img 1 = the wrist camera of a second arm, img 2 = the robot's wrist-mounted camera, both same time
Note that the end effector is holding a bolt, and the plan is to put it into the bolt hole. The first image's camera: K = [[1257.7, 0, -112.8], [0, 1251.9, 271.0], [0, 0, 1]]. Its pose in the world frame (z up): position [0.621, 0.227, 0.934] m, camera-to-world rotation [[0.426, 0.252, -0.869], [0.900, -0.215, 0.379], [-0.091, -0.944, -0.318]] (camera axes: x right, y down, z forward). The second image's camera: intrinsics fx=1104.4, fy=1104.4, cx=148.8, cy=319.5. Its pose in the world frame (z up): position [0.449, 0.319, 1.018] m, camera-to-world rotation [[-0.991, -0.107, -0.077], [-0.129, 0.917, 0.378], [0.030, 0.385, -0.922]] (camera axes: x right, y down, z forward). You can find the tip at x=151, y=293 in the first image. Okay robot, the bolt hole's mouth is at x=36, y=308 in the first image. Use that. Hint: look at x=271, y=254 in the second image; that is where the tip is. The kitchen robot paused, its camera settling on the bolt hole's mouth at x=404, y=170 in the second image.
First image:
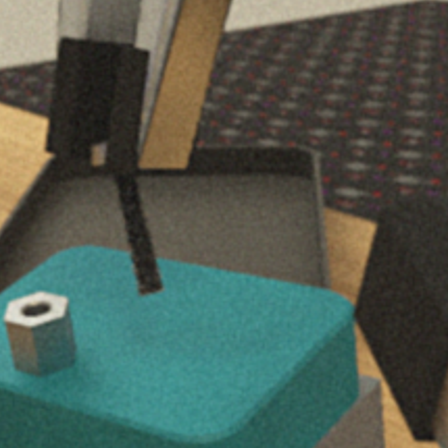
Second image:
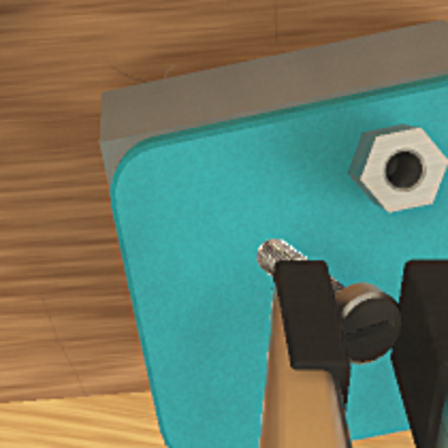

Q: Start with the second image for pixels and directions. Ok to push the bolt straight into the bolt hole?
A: Not yet. Swing the bolt's back end 20° to the left and 11° toward the top of the picture, pivoting on its tip. Shift the bolt 23.0 mm to the right and 13.9 mm toward the top of the picture. Then push it straight in.
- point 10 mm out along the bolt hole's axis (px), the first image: x=28, y=269
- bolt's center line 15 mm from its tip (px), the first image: x=135, y=224
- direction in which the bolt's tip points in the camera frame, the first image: [0.24, 0.97, 0.05]
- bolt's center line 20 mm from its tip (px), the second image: x=326, y=296
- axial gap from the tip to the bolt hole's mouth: 4.6 mm
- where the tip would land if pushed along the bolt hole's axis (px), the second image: x=269, y=250
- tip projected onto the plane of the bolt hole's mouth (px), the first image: x=154, y=311
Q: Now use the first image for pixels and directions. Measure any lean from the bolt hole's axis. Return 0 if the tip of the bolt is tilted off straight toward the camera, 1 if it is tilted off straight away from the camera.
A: 0
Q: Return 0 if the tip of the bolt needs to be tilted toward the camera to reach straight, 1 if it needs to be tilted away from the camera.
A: 1
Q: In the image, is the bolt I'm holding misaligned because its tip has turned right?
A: Yes
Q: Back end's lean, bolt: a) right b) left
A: b
